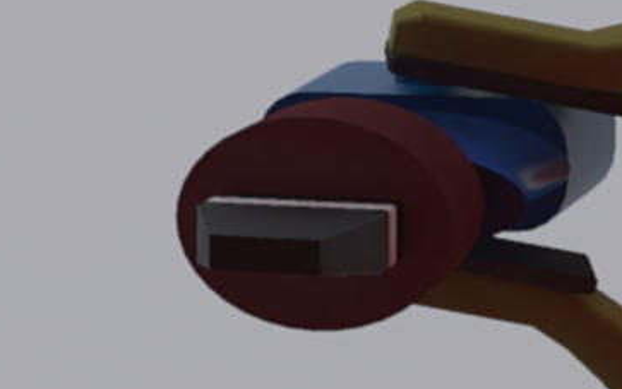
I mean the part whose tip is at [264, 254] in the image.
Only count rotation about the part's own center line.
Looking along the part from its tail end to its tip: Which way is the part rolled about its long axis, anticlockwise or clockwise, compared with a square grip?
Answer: Clockwise

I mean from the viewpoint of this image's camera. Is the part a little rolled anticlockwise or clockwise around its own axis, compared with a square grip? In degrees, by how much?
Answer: 13° anticlockwise

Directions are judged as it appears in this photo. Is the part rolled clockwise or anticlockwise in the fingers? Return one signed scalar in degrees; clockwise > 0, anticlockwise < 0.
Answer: -13

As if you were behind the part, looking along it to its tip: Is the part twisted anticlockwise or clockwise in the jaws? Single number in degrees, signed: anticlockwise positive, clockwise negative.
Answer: -13
